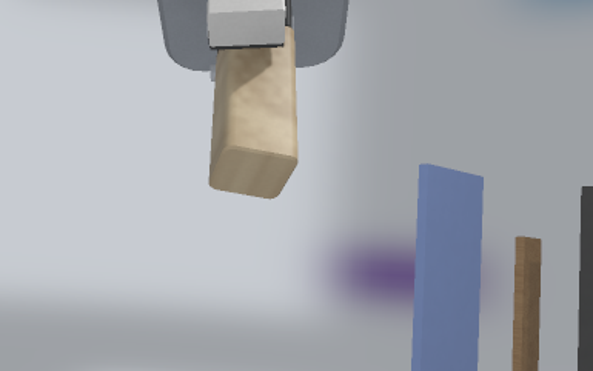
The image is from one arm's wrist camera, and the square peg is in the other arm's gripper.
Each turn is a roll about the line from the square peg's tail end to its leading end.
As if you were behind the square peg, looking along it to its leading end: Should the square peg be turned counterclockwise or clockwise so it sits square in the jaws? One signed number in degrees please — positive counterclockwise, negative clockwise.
-18

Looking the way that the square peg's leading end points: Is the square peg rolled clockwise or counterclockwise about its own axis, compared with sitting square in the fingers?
Counterclockwise
